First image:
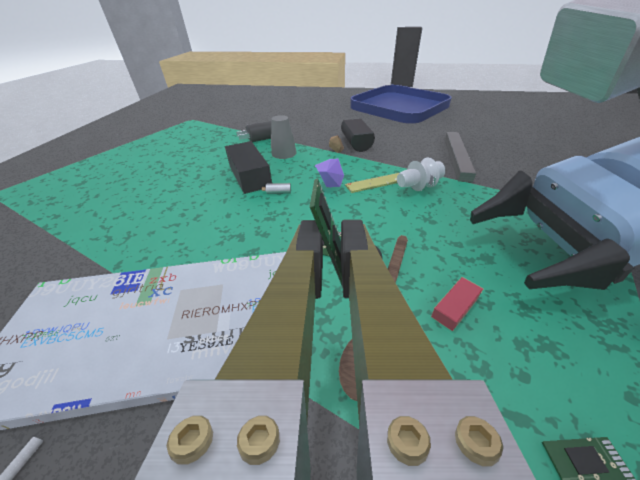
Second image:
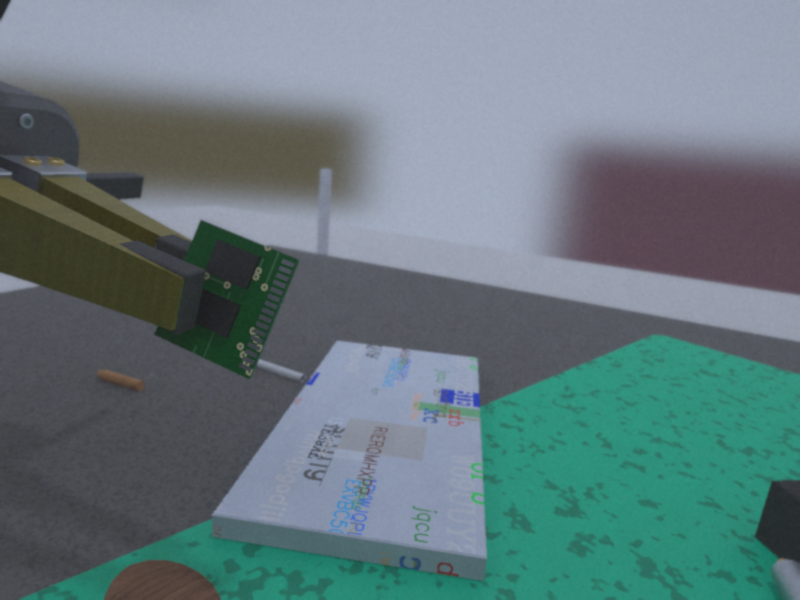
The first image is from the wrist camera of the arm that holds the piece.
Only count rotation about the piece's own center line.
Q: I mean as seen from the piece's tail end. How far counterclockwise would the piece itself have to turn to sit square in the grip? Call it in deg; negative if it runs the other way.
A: -19
